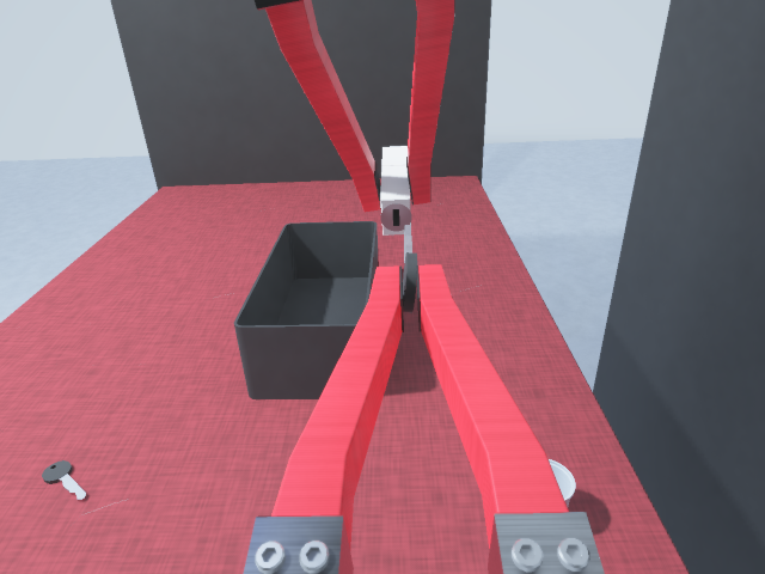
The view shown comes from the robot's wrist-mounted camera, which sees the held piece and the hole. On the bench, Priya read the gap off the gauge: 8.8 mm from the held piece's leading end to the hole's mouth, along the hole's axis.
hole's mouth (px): (396, 217)
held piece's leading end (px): (407, 228)
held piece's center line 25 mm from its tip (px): (408, 256)
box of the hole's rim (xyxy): [392, 209, 399, 225]
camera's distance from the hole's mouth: 22.7 cm
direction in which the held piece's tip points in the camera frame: [0.03, -0.52, 0.85]
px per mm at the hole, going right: 2.3
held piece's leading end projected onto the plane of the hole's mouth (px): (407, 218)
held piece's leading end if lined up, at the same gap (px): (396, 227)
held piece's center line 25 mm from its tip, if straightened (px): (408, 261)
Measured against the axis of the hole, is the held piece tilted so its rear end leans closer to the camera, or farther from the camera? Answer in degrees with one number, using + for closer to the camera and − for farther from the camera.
+5
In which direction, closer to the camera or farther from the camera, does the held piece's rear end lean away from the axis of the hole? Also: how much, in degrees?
5° closer
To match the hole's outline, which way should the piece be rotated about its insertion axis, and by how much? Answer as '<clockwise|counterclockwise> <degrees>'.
counterclockwise 7
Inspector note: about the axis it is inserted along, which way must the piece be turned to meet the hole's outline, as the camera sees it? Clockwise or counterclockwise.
counterclockwise
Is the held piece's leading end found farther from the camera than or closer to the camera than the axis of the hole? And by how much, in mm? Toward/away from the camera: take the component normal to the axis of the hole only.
0.5 mm farther
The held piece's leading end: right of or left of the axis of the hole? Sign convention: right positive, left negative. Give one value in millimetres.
+4.6
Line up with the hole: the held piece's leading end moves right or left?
left
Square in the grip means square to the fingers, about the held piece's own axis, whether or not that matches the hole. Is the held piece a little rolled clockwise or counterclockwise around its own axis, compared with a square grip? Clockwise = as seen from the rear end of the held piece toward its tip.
clockwise
